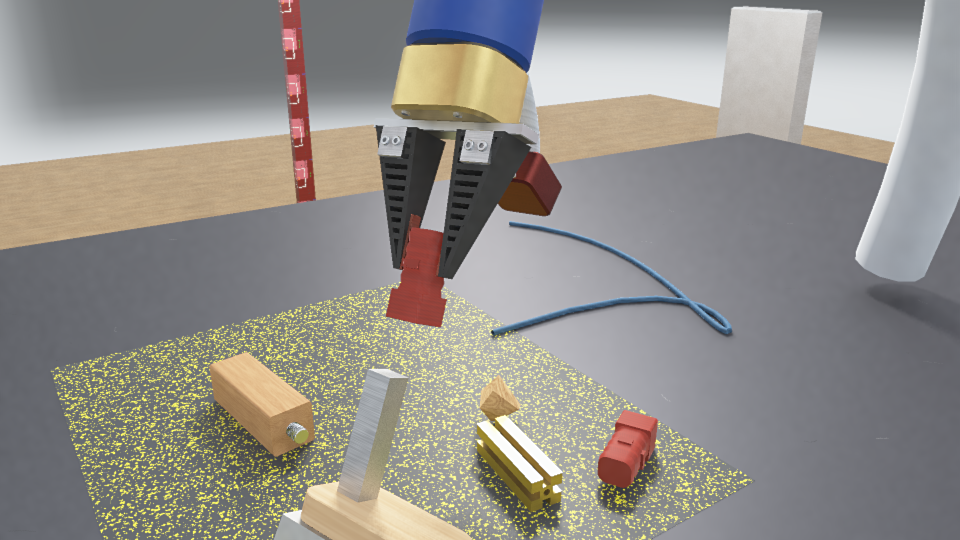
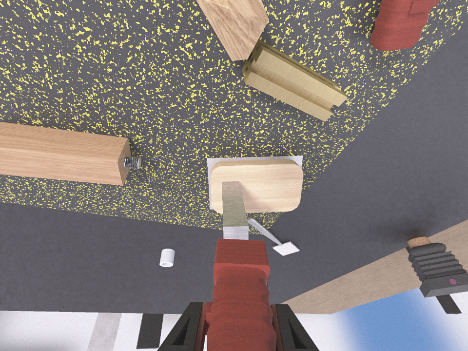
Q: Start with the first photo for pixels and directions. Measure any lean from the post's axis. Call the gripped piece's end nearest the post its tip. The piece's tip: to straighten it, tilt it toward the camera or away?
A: Away, by 5°.

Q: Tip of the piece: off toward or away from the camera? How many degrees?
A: Toward, 5°

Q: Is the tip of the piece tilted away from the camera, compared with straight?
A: No

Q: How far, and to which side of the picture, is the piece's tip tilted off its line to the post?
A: 3° to the right

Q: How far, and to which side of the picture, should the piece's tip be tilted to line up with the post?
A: 3° to the left

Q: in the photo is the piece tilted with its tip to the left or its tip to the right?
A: right

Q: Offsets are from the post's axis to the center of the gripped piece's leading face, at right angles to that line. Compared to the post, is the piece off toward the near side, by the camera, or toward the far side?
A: Toward the far side, 8 mm.

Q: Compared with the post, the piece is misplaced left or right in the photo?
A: Right

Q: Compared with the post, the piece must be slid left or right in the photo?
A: Left
